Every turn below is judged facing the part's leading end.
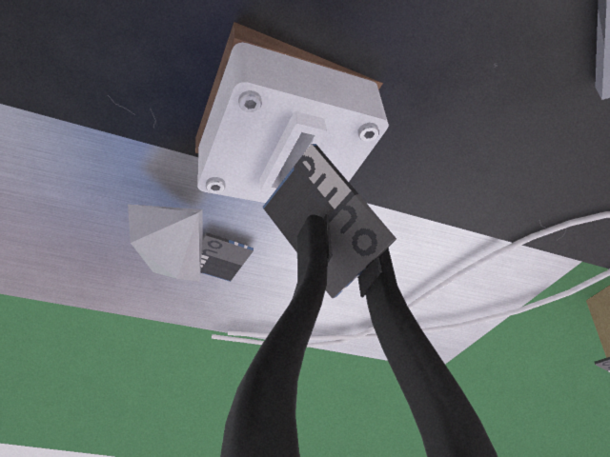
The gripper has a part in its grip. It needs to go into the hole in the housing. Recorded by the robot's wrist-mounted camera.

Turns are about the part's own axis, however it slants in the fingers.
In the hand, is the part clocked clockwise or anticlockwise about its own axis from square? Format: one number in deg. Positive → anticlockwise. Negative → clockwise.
15
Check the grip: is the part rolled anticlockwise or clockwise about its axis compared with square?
anticlockwise
